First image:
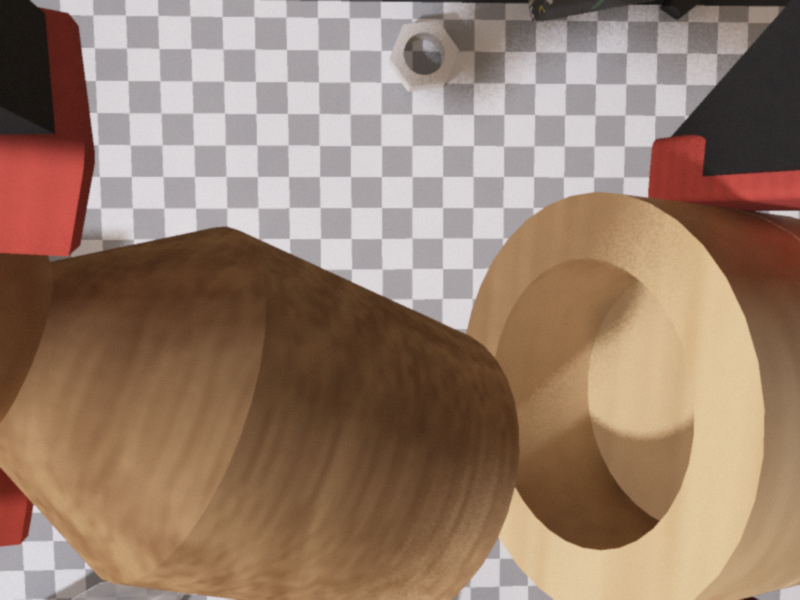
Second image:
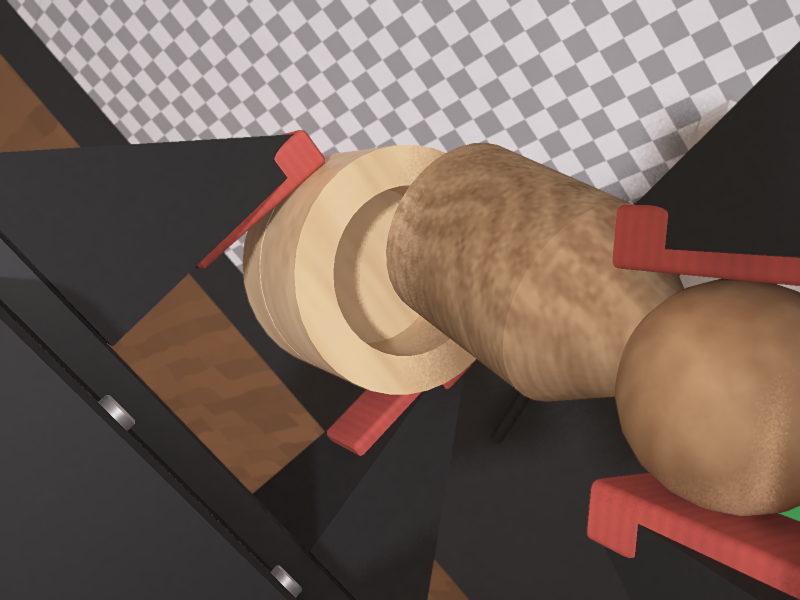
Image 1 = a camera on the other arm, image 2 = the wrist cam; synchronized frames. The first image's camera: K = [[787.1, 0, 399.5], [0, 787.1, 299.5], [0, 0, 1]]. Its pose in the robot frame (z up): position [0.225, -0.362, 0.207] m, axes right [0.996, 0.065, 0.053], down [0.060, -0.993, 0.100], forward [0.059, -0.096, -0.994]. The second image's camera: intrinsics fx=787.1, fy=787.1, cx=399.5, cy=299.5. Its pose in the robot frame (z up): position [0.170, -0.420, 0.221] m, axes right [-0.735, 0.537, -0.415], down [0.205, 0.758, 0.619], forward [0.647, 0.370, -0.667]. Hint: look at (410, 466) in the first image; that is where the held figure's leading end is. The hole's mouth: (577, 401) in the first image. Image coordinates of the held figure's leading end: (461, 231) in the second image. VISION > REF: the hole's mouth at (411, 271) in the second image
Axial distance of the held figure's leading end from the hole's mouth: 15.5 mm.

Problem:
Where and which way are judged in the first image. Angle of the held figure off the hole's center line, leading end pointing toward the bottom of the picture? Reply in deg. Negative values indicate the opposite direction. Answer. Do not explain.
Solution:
16

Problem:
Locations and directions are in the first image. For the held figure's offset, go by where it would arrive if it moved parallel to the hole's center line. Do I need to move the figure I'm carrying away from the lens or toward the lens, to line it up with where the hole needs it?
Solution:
I need to move it toward the lens.

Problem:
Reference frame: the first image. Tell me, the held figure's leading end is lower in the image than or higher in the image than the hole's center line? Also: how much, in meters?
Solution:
0.005 m lower

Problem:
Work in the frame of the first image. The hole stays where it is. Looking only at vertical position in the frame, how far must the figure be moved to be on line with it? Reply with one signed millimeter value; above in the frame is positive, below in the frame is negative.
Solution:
+5 mm

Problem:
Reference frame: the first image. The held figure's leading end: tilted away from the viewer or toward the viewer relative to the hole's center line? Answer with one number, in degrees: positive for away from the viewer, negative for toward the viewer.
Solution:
13

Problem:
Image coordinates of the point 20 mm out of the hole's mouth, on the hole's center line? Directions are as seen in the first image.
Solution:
(388, 409)

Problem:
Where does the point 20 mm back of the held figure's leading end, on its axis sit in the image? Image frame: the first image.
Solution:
(210, 407)

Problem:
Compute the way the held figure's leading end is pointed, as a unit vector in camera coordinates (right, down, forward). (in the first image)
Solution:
[0.73, 0.34, 0.59]

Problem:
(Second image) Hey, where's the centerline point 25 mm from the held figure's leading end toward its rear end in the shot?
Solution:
(594, 310)

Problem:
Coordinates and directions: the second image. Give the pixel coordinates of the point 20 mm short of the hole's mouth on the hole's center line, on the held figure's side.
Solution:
(486, 282)

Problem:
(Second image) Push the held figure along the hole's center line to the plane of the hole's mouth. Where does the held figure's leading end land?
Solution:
(405, 228)

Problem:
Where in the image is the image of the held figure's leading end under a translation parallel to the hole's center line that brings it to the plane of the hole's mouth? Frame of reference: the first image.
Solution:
(548, 454)

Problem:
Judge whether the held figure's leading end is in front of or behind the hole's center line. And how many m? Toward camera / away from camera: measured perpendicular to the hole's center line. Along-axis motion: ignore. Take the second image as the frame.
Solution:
0.002 m in front
